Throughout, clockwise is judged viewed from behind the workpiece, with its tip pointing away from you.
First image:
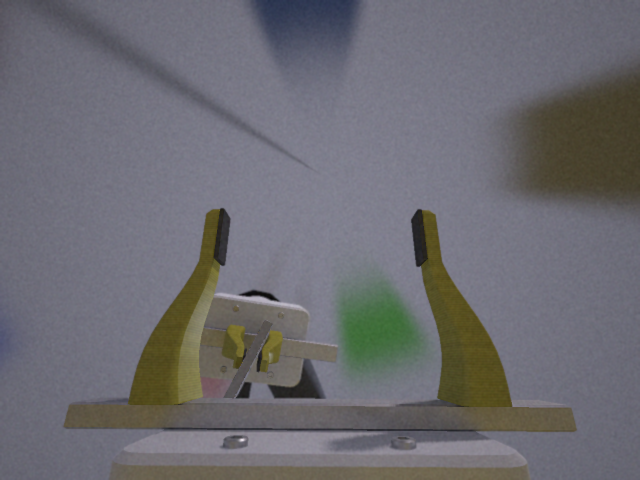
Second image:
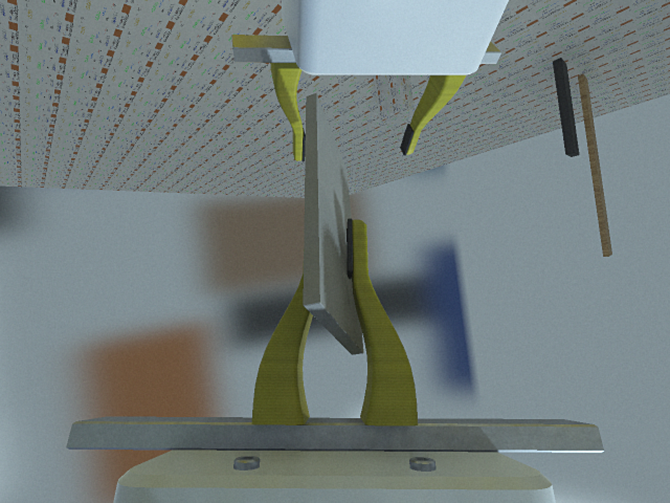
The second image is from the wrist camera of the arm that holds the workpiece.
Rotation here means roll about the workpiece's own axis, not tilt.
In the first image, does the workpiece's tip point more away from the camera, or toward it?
Toward
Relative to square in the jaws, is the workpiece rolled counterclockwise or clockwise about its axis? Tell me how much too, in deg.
Counterclockwise, 19°
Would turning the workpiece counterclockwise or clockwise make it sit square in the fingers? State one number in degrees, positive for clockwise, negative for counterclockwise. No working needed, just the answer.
19
